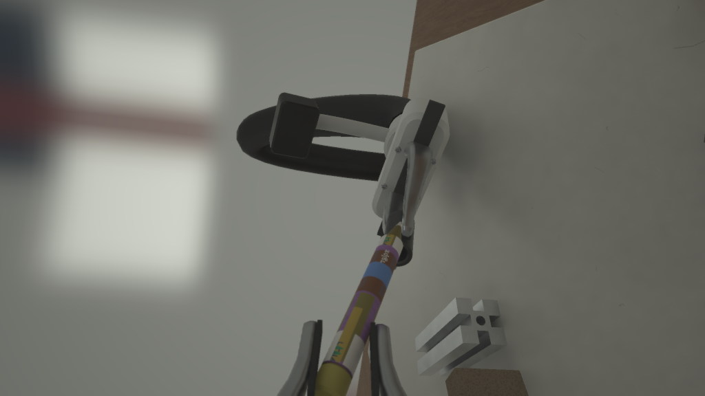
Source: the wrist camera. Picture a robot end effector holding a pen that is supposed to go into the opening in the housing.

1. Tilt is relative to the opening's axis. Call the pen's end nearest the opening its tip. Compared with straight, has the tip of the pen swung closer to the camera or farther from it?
closer
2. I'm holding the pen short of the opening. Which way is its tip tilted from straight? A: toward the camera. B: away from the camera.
A
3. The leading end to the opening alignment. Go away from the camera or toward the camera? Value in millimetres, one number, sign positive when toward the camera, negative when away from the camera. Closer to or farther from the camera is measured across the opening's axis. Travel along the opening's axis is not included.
-27
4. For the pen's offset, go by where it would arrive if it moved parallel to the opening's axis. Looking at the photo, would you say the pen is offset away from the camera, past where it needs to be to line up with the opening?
No
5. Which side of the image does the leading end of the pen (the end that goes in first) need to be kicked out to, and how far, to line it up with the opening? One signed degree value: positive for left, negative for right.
9.7°
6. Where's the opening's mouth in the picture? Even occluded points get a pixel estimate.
(396,254)
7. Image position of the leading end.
(400,222)
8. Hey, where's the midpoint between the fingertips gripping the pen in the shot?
(346,327)
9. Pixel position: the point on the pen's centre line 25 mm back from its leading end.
(386,254)
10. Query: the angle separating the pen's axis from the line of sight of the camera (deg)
38.7
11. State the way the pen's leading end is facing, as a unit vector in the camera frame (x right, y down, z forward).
[0.34, -0.52, 0.78]
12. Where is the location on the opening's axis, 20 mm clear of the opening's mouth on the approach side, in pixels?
(393,277)
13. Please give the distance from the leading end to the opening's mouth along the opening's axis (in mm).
11
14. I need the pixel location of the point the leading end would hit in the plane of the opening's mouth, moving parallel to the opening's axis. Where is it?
(401,212)
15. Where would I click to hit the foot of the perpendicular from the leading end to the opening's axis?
(395,266)
